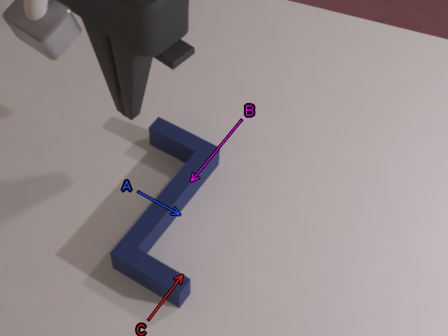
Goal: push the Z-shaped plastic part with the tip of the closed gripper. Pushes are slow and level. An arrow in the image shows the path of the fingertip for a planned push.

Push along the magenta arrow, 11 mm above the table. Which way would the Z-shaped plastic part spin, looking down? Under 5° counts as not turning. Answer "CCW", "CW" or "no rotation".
no rotation
